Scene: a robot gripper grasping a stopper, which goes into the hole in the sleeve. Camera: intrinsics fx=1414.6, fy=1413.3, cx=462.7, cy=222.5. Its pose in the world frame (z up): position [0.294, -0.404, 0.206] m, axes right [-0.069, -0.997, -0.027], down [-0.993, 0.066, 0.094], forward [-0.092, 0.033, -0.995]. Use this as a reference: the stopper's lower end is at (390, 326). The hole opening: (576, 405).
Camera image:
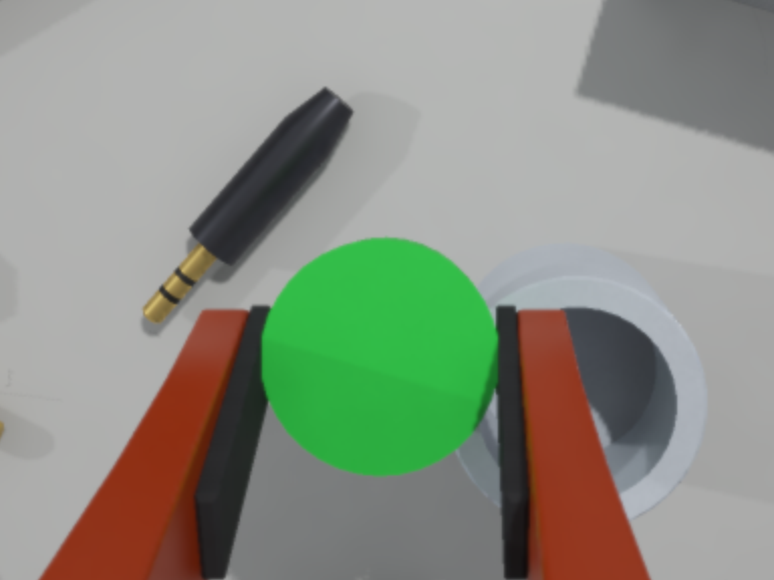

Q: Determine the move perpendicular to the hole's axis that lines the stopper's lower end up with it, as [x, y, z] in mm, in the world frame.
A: [-11.4, -21.8, 0.0]

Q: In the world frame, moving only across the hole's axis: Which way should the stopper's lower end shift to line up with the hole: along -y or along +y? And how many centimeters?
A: -y, 2.2 cm

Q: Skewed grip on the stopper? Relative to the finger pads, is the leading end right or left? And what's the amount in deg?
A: Left, 0.4°

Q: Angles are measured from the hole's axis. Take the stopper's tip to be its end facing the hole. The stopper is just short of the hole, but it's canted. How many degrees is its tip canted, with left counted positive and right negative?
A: +1.9°

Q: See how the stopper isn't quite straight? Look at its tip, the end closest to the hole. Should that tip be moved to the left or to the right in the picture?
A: Right

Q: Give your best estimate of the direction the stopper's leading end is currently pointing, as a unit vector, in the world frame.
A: [-0.02, 0.03, -1.00]

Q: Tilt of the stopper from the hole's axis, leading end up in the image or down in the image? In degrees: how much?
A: Down, 1.3°

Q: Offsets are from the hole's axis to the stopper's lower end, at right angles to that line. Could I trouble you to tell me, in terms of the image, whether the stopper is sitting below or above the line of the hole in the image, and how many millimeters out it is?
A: Above, 10 mm

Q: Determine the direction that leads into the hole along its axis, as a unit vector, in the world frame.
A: [0.00, 0.00, -1.00]

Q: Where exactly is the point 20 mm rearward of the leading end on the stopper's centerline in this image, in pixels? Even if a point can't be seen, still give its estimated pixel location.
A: (381, 353)

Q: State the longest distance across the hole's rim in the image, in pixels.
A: 200 px

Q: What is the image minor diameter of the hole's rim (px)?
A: 195 px

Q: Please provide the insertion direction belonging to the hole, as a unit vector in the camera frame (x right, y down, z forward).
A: [0.03, -0.09, 1.00]

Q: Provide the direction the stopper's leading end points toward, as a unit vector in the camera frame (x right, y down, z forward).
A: [-0.01, -0.07, 1.00]

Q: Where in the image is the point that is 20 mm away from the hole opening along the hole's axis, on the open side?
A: (586, 447)

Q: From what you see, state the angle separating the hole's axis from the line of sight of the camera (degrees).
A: 13.1°

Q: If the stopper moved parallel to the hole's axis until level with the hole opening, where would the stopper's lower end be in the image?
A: (391, 324)

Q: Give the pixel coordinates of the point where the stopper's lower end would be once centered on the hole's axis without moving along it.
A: (577, 408)

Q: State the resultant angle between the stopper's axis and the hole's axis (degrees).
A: 2.3°
